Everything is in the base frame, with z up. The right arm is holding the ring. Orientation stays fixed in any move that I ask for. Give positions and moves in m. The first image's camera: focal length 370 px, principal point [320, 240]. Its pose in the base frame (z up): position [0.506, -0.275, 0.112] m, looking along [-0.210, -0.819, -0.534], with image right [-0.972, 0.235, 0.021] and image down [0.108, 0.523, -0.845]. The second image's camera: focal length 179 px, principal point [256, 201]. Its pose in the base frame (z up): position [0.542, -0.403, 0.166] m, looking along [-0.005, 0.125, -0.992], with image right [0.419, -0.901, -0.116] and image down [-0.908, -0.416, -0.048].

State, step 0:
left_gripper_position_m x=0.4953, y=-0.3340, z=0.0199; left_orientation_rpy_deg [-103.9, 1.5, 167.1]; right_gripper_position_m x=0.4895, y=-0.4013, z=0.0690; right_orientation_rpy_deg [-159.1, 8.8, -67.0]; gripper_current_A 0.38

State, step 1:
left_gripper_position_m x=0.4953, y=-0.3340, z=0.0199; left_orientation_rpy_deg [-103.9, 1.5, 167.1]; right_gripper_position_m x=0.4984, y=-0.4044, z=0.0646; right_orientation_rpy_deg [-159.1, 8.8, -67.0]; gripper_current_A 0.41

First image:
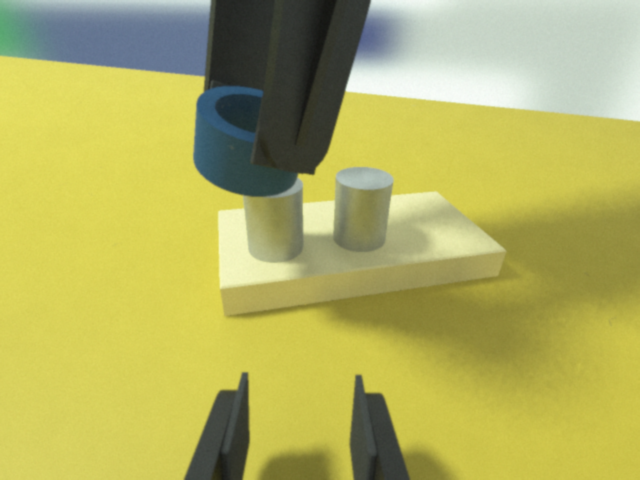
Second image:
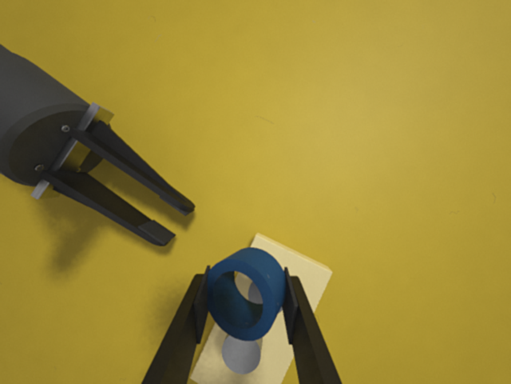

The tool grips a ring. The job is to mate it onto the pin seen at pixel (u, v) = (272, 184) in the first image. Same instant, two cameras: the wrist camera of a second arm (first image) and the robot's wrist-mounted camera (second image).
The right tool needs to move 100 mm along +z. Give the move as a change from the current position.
x=0.0000, y=0.0000, z=0.1000
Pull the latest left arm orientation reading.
[-103.9, 1.5, 167.1]
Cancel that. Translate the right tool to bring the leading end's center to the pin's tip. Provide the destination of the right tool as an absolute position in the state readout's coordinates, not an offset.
x=0.4881, y=-0.4166, z=0.0506
